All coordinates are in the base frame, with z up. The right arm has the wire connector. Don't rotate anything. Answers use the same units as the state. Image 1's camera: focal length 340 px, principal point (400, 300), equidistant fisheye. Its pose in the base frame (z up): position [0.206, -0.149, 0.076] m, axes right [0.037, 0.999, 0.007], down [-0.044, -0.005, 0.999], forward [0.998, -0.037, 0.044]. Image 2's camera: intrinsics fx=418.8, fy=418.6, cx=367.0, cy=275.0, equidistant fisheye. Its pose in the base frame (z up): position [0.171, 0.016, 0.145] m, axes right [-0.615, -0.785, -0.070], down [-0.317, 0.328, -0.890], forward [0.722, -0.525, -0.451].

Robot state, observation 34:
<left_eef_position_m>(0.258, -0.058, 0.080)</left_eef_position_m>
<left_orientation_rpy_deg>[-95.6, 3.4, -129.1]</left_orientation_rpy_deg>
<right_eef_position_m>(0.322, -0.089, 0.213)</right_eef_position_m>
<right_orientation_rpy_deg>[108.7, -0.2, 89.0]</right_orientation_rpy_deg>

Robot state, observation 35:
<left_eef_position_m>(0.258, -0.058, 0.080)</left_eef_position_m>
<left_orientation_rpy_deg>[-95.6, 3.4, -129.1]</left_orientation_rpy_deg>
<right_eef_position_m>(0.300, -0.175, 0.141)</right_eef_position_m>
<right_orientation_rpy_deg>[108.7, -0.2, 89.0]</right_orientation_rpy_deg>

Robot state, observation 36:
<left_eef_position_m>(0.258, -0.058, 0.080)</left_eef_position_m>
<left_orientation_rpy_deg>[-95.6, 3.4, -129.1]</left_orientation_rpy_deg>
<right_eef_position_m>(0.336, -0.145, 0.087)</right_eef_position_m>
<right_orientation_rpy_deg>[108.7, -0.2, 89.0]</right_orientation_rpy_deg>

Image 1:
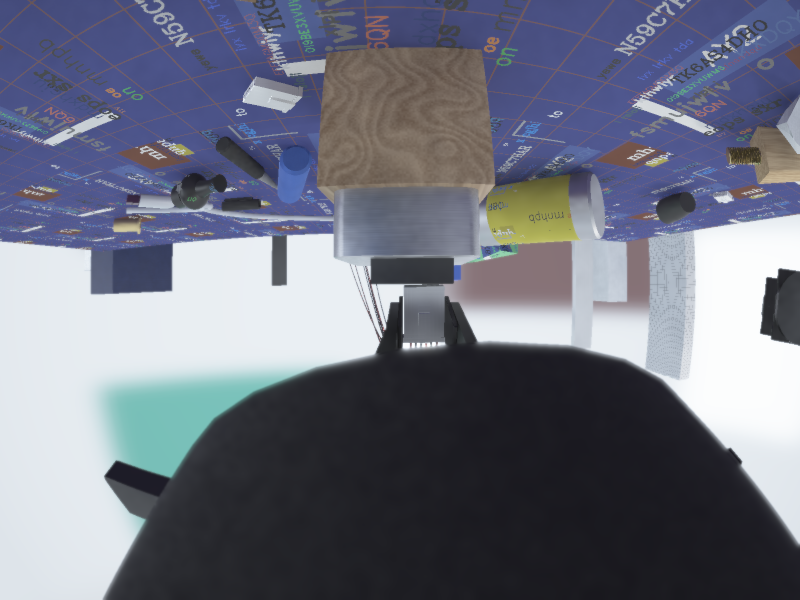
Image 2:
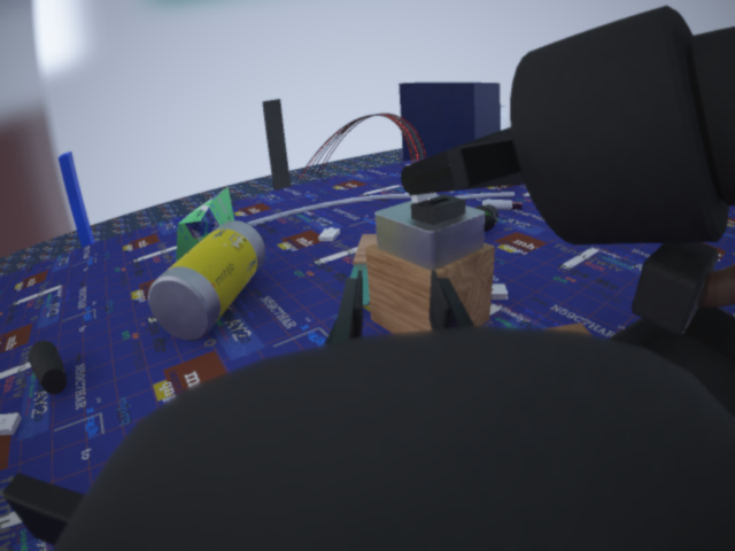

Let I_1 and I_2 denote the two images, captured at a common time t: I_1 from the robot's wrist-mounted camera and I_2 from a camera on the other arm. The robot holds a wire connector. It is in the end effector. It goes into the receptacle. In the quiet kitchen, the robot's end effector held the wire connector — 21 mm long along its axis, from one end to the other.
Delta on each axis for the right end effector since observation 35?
(0.036, 0.030, -0.054)
